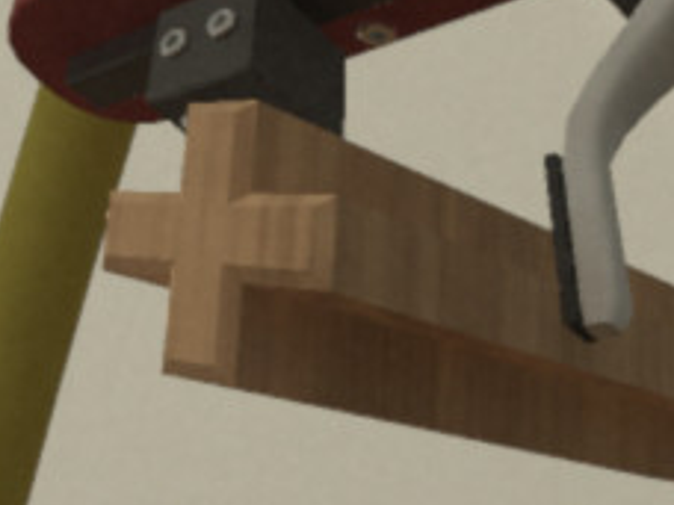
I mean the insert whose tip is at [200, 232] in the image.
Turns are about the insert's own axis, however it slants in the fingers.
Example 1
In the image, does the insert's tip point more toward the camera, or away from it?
toward

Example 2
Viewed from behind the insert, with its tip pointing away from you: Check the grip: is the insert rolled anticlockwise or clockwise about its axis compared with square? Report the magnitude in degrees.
anticlockwise, 15 degrees
